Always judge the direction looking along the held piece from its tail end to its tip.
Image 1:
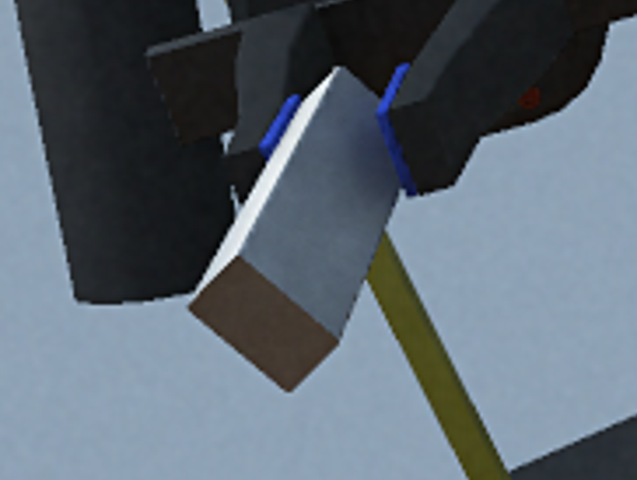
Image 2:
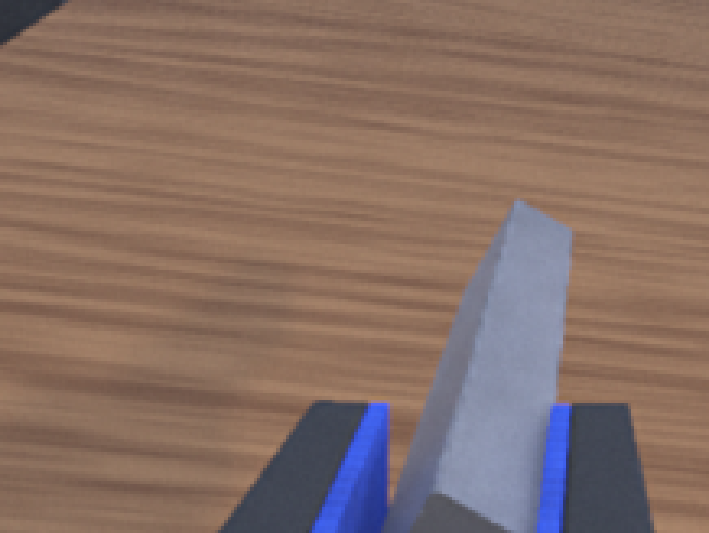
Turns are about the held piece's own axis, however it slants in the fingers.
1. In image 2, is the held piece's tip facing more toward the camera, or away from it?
Away
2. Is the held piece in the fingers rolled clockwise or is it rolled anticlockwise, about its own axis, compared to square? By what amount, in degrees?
29° clockwise
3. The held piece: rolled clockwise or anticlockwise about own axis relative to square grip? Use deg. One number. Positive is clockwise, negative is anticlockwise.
29
